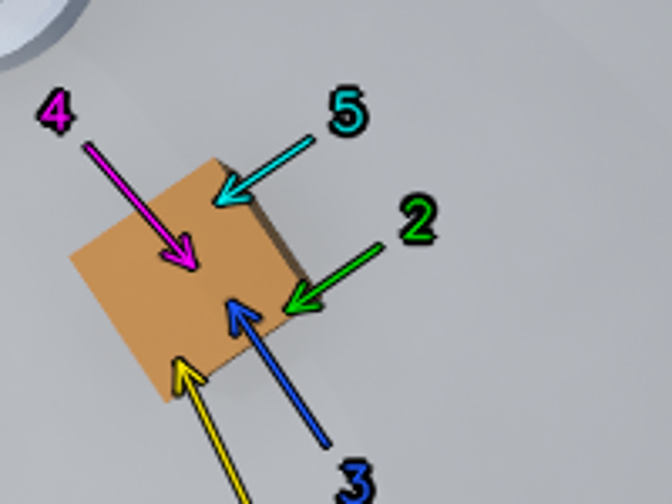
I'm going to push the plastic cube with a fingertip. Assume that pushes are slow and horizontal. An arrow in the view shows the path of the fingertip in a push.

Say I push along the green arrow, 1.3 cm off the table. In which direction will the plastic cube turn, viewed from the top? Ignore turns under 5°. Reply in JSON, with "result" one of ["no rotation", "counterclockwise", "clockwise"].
{"result": "clockwise"}
